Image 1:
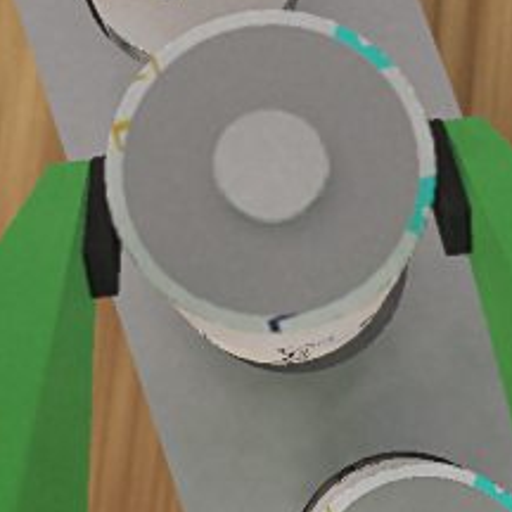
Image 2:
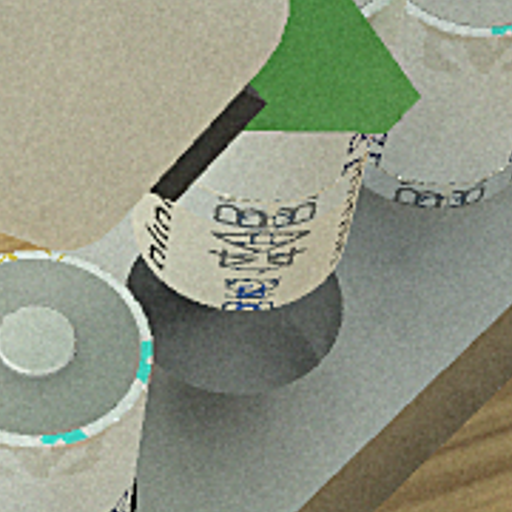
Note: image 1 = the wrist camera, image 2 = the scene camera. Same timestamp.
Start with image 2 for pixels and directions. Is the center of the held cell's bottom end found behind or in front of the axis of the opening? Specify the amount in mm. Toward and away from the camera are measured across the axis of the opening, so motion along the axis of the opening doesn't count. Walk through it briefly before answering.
Leading end at [239, 223], opening at [233, 301]
Gap along the axis ≈ 14.7 mm
Pushed straight in, it lands at [225, 294]
Its miss has a component of 6.3 px away from the viewer
Scale that way ≈ 6.55 px/mm
Offset = 6.3 / 6.55 = 1.0 mm
=> 1.0 mm behind
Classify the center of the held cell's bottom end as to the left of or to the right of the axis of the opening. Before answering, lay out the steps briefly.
Leading end at [239, 223], opening at [233, 301]
Gap along the axis ≈ 14.7 mm
Pushed straight in, it lands at [225, 294]
Its miss has a component of 9.4 px to the left
Scale that way ≈ 7.95 px/mm
Offset = 9.4 / 7.95 = 1.2 mm
=> left
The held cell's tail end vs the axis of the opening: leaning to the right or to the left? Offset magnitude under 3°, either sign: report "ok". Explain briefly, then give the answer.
Leading end at [239, 223]
10 mm back along its center line: [248, 172]
If it were straight, that would be at [248, 172]
The difference has a component of 0.0 px to the right
At about 8.52 px/mm, that's 0.0 / 8.52 = 0.0 mm
Its tail end leans asin(0.0 / 10) = 0° that way
=> ok
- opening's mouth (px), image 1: [294, 259]
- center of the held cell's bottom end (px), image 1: [280, 246]
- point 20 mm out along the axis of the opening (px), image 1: [293, 237]
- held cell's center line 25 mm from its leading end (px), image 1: [277, 214]
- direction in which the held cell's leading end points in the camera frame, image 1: [-0.07, 0.18, 0.98]
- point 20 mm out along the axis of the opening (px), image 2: [252, 204]
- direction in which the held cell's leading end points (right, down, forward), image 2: [0.02, 0.43, 0.90]
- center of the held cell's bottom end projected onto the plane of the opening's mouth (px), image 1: [282, 262]
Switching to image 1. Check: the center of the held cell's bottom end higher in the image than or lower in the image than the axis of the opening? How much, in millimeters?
0.3 mm lower
